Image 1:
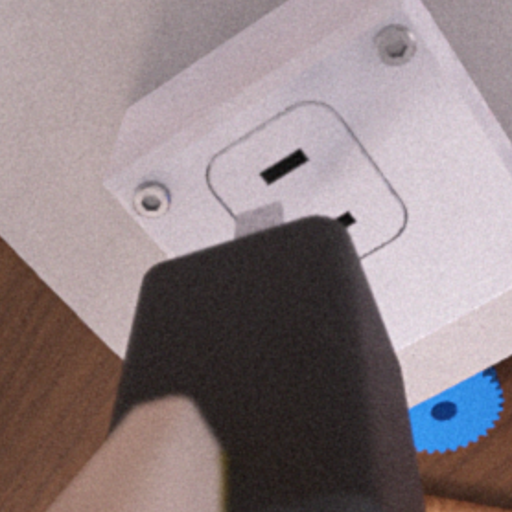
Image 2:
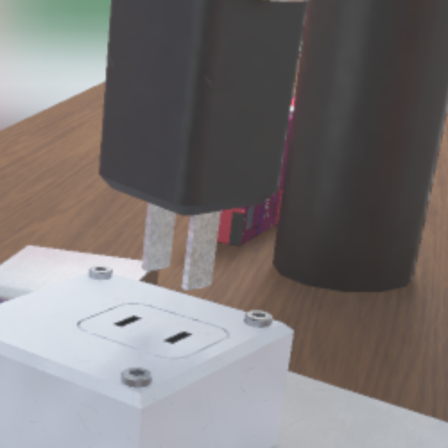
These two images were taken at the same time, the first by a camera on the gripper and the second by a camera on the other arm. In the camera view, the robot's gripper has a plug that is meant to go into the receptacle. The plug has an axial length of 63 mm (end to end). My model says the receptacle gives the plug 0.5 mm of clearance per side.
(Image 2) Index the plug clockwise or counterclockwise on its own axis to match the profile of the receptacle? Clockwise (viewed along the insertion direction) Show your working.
Across its tip, its midline runs from [163, 280] to [187, 275]
Matched to the receptacle, that would run from [166, 281] to [184, 274]
So it's rolled about 14° clockwise
Answer: Counterclockwise
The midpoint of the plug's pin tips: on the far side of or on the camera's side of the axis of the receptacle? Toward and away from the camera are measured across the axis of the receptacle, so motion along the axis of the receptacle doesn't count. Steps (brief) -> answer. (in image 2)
Image 2: tip at [175, 278], receptacle at [152, 329]
Image 1: tip at [276, 248], receptacle at [308, 198]
Let g be the gap along the axis, d the offset away from image 2's camera, and s the offset to the right in image 2
s ≈ 3.8 mm
In image 2 it looks 10.6 mm out along the axis: 0.93 g + 0.36 d = 10.6
In image 1 it looks 6.5 mm out along the axis: 0.5 g + 0.77 d - 0.39 s = 6.5
Solving: g = 9.9 mm, d = 4.0 mm
Answer: Far side
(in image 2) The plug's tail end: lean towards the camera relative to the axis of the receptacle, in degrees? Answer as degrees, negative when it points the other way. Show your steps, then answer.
Tip at [175, 278]
30 mm back along its center line: [192, 127]
If it were straight, that would be at [189, 127]
The difference has a component of 0.4 px towards the camera
At about 1.01 px/mm, that's 0.4 / 1.01 = 0.4 mm
Its tail end leans asin(0.4 / 30) = 1° that way, so its tip points away from the camera
Answer: +1
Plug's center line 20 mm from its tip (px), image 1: [276, 337]
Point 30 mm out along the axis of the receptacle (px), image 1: [319, 324]
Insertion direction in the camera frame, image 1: [0.00, -0.45, 0.89]
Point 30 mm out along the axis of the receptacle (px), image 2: [164, 183]
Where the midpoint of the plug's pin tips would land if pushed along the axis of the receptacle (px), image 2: [171, 323]
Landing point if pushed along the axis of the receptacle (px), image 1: [275, 211]
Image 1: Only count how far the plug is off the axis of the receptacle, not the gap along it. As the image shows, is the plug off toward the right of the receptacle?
No
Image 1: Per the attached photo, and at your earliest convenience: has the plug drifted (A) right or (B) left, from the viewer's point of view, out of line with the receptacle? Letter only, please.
B
